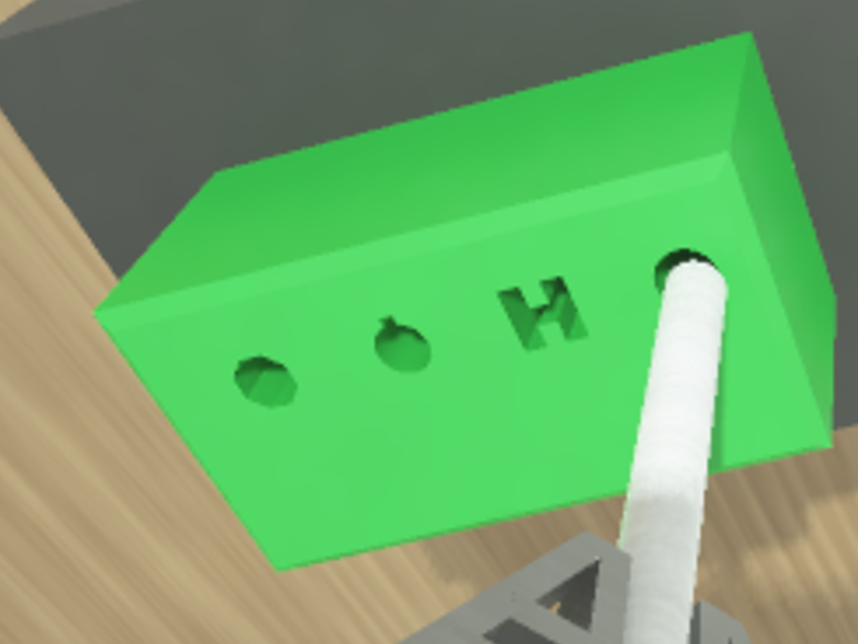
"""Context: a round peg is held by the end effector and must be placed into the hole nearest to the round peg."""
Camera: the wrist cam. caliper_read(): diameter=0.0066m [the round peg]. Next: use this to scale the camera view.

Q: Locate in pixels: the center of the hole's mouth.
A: (687, 279)
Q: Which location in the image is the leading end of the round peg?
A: (696, 289)
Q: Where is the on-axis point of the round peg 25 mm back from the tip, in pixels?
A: (678, 408)
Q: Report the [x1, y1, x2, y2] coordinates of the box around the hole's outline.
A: [653, 249, 720, 309]
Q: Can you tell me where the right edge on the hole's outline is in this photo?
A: (720, 287)
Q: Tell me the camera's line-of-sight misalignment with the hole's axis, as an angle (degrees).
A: 27
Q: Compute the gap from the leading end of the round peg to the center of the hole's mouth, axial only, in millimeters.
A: 1.8
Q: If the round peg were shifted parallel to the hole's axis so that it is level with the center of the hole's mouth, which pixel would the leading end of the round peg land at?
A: (697, 281)
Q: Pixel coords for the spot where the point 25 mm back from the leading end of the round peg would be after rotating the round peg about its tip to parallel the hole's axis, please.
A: (673, 408)
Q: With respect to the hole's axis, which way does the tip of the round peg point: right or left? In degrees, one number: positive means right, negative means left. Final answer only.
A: -1
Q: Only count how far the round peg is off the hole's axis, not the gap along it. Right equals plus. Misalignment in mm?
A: 1.1 mm
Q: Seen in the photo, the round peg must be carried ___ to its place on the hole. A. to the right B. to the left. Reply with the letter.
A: B
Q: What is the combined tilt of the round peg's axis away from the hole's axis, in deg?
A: 1
